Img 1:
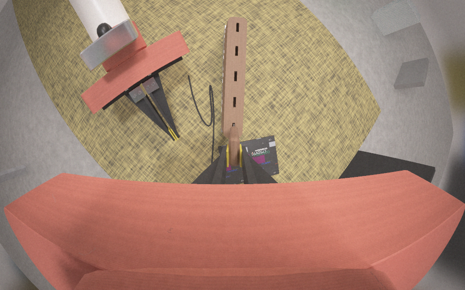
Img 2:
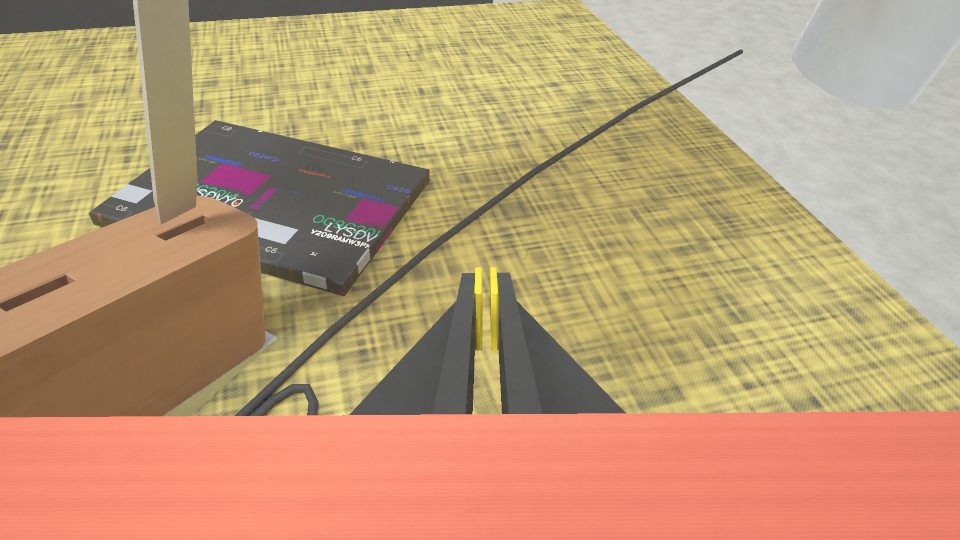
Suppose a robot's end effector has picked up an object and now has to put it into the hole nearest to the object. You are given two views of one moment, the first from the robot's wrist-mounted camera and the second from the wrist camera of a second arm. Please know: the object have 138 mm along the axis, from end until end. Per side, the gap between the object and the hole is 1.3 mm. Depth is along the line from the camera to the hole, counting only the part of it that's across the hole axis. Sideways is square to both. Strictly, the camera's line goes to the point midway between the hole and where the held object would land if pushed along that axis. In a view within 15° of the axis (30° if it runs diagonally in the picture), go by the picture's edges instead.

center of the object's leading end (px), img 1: [234, 127]
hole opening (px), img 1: [233, 127]
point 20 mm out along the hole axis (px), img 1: [235, 130]
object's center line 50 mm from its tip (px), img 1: [234, 133]
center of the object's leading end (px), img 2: [178, 215]
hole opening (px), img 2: [185, 226]
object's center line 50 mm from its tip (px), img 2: [164, 37]
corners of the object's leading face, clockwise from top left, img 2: [159, 223], [194, 205], [196, 206], [161, 224]
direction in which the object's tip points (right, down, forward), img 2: [-0.23, 0.75, 0.62]
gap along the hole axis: 4.3 mm
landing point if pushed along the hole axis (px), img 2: [180, 228]
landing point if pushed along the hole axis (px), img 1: [233, 126]

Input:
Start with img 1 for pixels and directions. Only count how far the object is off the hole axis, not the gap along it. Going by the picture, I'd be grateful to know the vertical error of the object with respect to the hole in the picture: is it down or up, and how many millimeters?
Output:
Up, 1.7 mm

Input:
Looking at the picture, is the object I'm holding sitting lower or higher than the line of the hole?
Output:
higher

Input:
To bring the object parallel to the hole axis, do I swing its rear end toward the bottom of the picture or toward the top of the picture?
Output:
down

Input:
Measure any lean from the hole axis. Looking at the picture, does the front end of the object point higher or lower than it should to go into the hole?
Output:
lower

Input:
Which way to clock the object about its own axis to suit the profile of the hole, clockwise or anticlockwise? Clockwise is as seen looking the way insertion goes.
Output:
clockwise

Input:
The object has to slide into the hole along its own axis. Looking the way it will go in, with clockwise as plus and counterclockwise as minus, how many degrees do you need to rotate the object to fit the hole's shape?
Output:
+3°

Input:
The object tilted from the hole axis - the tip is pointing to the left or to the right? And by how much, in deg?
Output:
right, 9°

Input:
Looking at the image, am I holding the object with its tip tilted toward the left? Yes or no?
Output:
No
